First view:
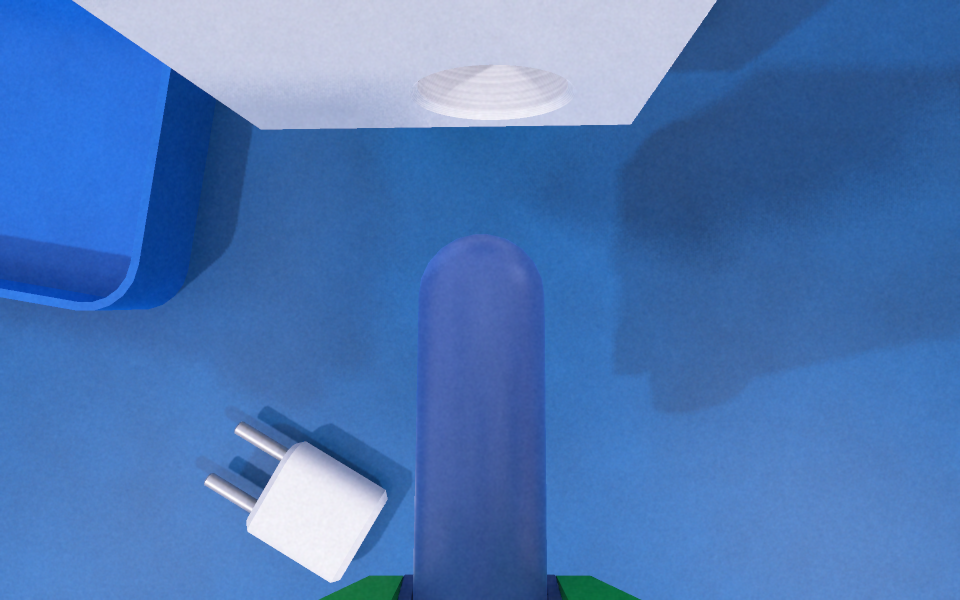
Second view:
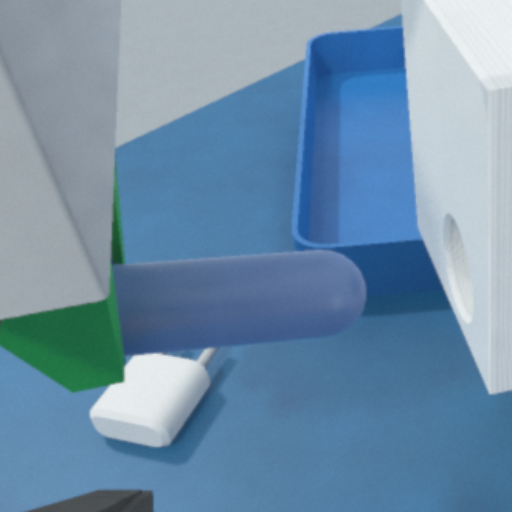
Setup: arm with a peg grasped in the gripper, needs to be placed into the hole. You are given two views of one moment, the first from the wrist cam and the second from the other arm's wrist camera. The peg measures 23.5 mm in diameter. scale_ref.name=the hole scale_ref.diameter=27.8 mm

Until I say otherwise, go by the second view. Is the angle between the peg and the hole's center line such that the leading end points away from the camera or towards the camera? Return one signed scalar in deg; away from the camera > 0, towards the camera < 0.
+5

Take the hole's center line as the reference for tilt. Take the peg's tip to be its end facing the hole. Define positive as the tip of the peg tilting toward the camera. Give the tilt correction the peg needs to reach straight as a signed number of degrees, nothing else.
5

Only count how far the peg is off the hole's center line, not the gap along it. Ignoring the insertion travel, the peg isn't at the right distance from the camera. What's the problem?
It's too far from the camera.

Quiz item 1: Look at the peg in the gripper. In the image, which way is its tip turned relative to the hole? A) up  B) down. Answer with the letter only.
B

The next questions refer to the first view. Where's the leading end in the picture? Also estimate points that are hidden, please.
(481, 236)

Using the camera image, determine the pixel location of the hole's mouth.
(492, 96)

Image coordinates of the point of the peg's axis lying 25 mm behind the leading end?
(481, 369)

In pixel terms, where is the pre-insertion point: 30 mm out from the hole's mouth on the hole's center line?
(492, 258)

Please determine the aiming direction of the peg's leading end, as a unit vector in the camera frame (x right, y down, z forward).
[0.01, -0.99, 0.14]

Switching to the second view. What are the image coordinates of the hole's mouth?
(457, 268)

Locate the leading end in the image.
(364, 290)

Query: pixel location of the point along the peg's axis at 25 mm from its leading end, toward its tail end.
(271, 297)

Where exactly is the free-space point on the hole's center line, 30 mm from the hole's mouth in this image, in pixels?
(349, 289)

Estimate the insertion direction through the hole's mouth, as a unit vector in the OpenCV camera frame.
[0.97, -0.20, 0.14]

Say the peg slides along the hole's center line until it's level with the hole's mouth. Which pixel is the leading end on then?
(455, 272)

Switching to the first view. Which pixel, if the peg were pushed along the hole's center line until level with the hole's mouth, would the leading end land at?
(481, 101)
